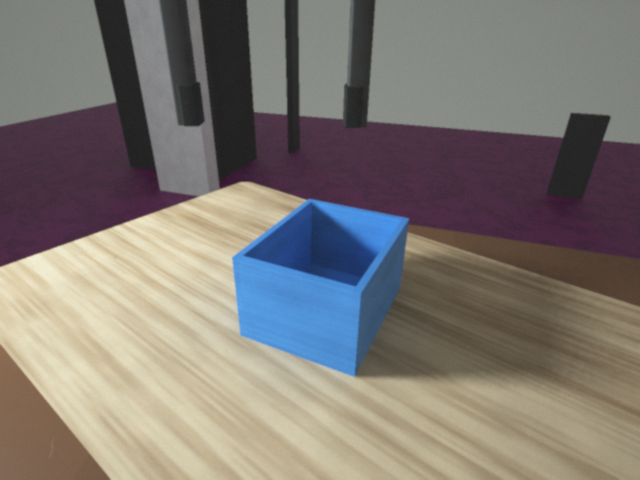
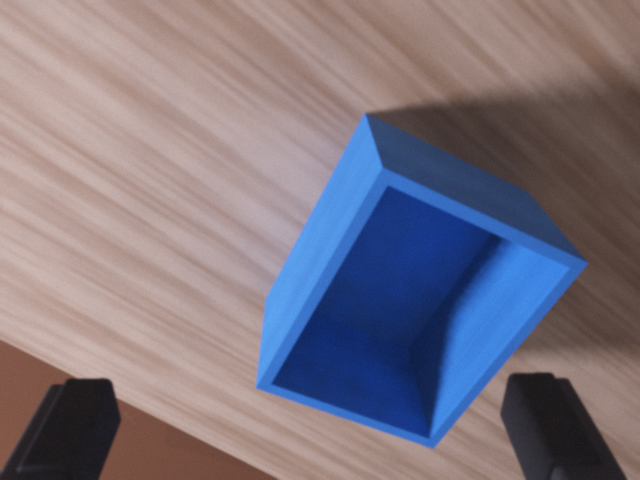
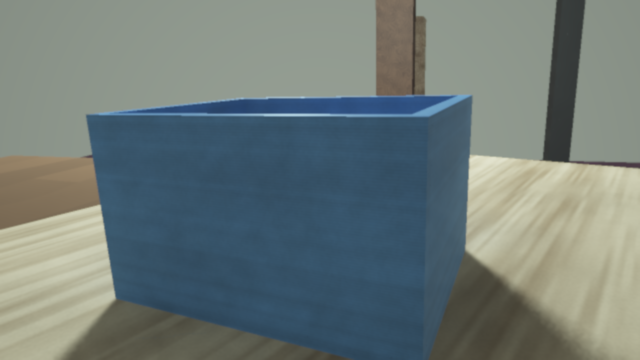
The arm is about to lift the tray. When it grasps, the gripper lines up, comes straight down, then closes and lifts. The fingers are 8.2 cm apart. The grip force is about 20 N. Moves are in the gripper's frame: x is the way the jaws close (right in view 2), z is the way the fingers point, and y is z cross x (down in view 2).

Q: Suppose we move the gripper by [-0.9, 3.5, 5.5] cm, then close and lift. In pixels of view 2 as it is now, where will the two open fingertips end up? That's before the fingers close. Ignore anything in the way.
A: [160, 356] and [408, 353]

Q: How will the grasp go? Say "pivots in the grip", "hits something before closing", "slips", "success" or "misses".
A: misses

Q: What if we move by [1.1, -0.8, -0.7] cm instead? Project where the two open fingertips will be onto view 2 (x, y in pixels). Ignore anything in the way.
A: [156, 396] and [576, 391]

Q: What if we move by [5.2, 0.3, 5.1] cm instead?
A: [349, 279] and [623, 277]

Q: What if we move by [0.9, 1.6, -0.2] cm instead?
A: [167, 459] and [532, 454]

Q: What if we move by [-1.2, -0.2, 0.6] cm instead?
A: [69, 372] and [441, 367]

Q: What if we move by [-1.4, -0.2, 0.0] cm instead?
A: [49, 393] and [439, 388]

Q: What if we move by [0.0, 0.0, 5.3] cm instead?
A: [171, 268] and [448, 265]

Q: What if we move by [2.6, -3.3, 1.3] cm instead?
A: [234, 230] and [632, 227]

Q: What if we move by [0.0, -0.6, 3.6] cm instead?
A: [154, 281] and [464, 278]
